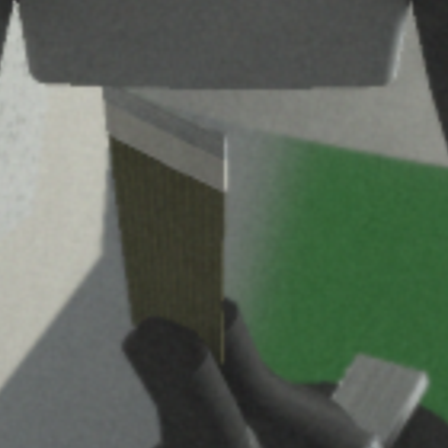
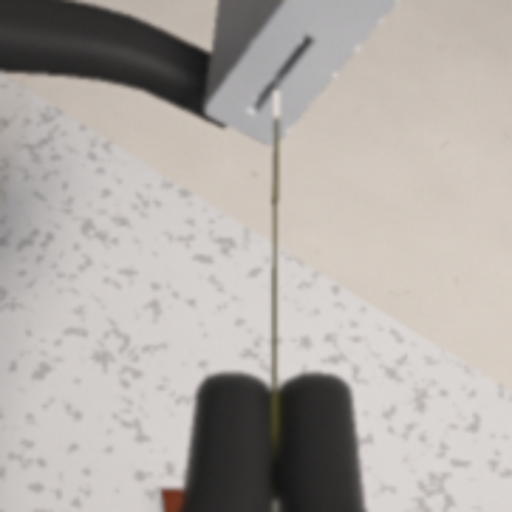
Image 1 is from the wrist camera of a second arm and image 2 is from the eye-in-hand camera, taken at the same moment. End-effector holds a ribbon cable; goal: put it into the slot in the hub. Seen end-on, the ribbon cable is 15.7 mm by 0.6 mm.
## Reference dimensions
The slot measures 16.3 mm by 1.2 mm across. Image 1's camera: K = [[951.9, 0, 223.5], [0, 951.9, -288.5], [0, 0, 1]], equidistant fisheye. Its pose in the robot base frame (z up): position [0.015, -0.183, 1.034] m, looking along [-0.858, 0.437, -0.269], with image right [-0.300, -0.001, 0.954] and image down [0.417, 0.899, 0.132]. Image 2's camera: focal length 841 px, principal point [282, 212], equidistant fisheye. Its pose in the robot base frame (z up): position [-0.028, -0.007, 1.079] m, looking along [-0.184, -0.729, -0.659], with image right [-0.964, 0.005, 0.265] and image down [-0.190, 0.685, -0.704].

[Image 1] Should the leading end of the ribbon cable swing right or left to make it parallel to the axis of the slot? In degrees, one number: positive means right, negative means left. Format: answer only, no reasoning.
0.0

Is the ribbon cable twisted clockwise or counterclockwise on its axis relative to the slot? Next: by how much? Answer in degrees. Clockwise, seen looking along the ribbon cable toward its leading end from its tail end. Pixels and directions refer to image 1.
counterclockwise, 31.3 degrees
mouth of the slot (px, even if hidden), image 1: [166, 38]
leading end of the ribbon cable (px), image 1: [162, 105]
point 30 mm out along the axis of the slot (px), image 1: [173, 207]
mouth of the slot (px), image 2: [280, 76]
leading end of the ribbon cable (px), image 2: [275, 118]
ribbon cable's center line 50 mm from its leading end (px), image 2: [273, 415]
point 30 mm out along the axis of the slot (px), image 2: [280, 210]
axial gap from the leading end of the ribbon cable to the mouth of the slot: 10 mm
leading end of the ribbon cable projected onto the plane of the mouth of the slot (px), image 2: [276, 78]
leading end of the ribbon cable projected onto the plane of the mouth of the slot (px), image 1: [159, 40]
